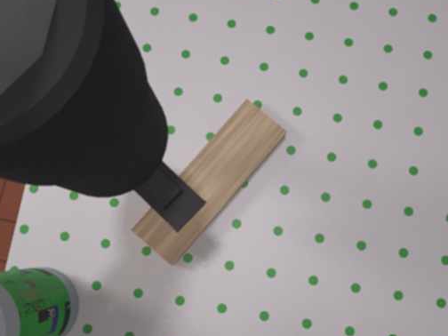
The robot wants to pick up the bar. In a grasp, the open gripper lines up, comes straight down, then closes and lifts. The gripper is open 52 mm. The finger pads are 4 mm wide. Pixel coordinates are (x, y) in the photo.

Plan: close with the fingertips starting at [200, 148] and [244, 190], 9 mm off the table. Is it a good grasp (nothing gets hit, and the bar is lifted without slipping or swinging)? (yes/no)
yes
